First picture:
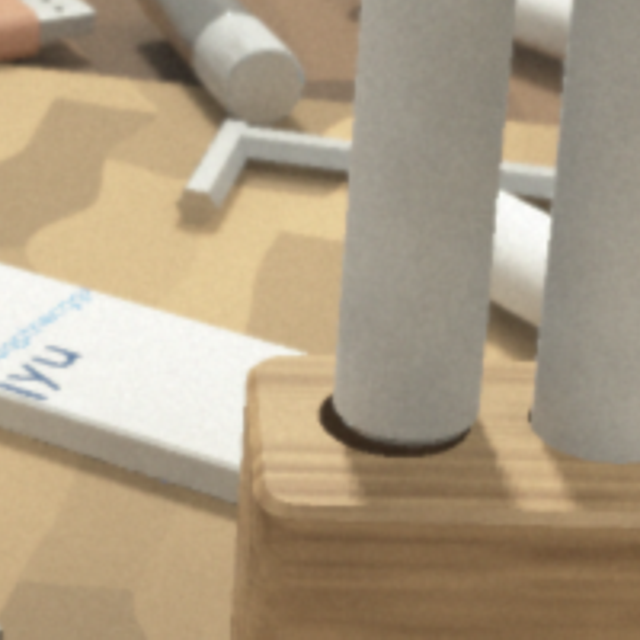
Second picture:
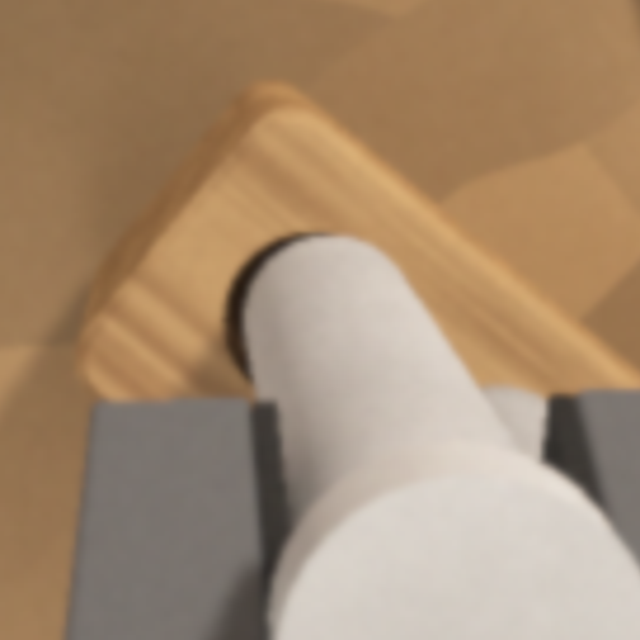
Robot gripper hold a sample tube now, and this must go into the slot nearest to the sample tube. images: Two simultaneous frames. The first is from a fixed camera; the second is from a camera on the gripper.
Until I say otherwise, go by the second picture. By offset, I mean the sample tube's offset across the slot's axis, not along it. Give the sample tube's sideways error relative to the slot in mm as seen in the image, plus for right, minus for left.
+1.6 mm
